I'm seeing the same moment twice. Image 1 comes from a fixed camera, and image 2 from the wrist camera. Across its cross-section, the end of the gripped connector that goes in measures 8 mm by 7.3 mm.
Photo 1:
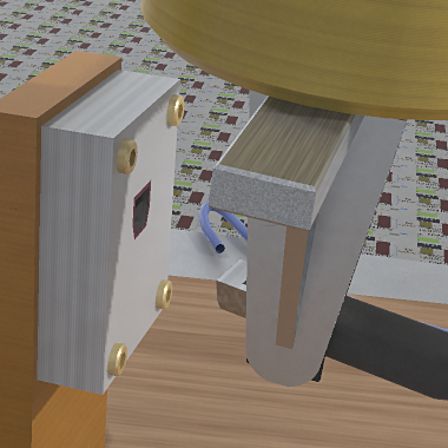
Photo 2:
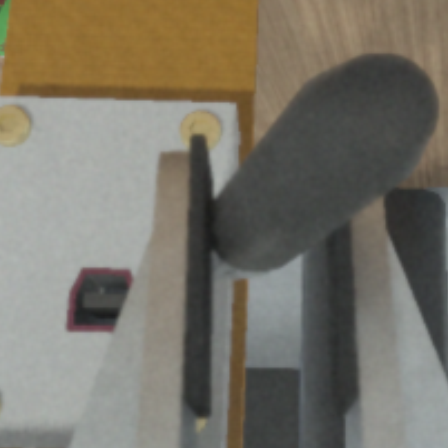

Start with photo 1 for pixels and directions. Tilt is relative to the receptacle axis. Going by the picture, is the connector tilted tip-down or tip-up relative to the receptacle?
tip-up
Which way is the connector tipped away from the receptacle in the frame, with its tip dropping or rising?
rising
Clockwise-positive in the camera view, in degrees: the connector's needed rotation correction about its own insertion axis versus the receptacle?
10°
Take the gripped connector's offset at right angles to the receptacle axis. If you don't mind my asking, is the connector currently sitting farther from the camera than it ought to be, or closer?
closer
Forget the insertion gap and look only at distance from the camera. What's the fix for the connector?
Move it away from the camera.
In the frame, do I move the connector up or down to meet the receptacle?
up
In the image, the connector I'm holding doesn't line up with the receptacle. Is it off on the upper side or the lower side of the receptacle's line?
lower
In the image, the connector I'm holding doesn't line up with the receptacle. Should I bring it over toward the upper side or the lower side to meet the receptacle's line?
upper
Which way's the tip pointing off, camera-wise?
Away from the camera.
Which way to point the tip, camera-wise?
Toward the camera.
